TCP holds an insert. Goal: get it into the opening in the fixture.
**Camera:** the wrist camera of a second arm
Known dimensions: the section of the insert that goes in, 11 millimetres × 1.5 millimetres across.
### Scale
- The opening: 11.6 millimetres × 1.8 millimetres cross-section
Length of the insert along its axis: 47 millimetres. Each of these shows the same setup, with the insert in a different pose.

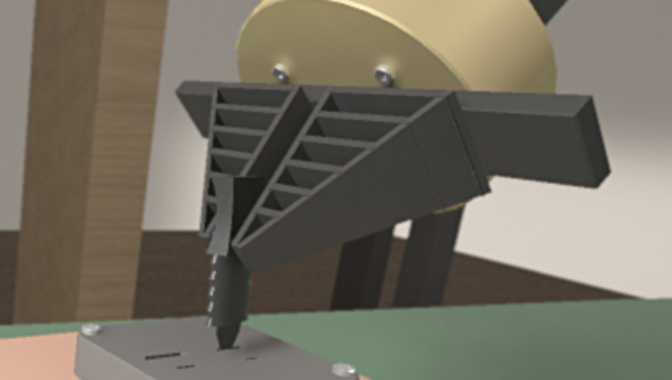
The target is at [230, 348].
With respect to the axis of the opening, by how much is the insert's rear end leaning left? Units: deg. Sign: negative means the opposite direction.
4

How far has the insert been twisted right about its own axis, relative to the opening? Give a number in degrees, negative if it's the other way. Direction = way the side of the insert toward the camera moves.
14

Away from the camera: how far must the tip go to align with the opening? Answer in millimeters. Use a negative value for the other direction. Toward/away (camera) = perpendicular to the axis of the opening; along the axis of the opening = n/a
5.5

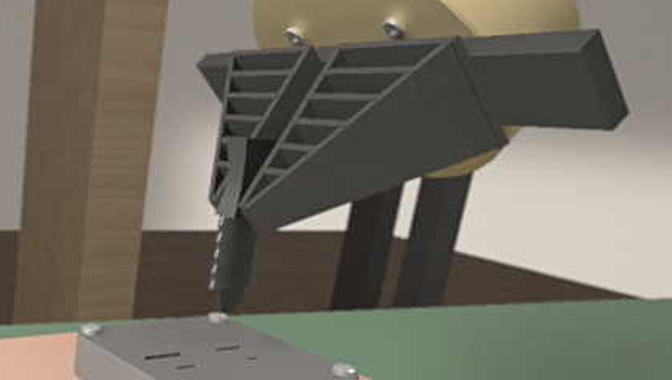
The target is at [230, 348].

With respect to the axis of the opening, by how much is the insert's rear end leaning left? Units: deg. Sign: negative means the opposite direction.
0

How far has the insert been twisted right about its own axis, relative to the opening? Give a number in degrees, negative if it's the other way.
12

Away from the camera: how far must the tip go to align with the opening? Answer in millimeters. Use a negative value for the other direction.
3.1

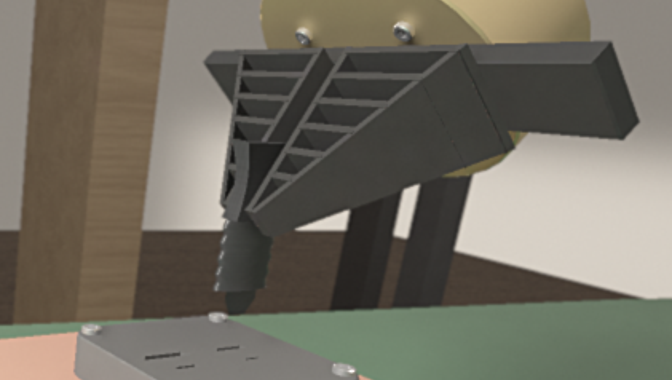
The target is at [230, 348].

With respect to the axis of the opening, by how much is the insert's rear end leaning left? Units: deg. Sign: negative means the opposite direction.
0

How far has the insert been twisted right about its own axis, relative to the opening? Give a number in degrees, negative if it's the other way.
0

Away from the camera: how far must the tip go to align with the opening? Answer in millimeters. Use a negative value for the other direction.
0.1

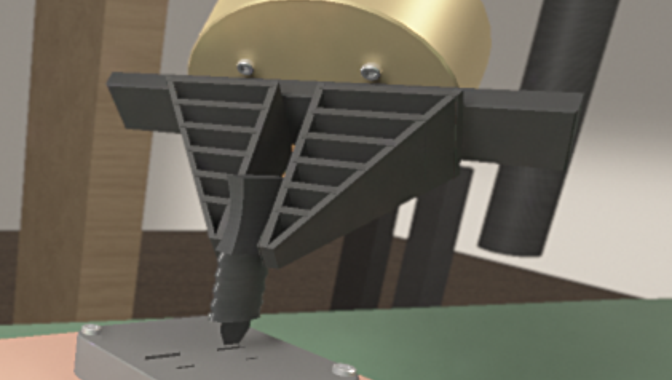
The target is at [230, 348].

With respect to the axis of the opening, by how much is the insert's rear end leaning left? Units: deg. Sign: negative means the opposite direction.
0

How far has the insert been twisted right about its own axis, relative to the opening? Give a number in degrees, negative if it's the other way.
0

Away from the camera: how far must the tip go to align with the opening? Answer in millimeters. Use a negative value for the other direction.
0.0

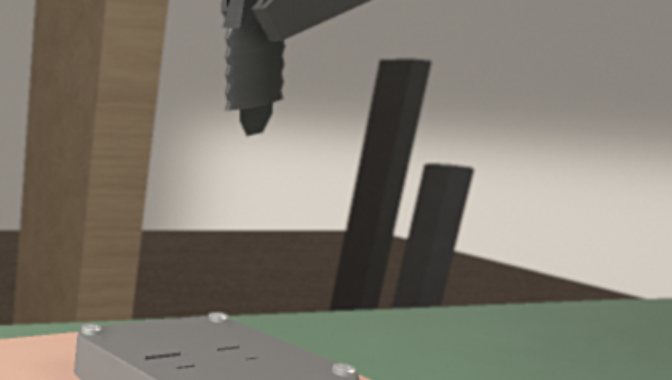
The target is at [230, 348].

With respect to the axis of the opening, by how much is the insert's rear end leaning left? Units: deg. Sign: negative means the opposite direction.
7

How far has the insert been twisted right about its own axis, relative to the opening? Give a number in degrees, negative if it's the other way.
0

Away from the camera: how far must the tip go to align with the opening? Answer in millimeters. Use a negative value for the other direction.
2.7
